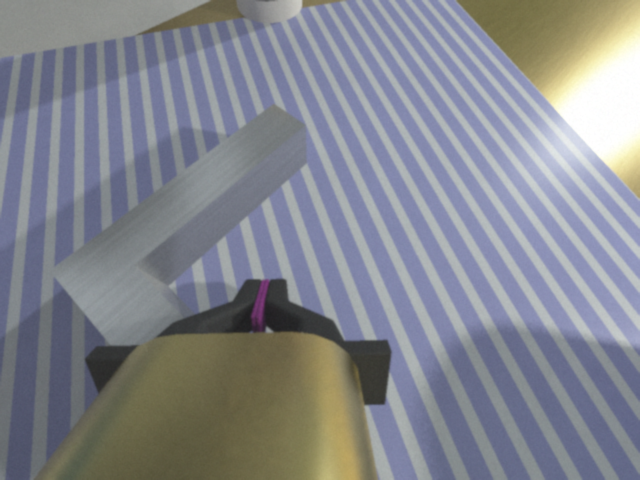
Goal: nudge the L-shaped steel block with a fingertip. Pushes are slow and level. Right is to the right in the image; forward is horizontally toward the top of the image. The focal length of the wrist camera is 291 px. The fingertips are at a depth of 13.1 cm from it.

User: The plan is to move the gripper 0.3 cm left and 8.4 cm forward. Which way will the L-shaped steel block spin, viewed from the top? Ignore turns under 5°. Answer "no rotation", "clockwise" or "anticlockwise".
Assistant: anticlockwise

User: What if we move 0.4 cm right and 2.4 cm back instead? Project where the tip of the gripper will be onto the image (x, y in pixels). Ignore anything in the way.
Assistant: (270, 349)
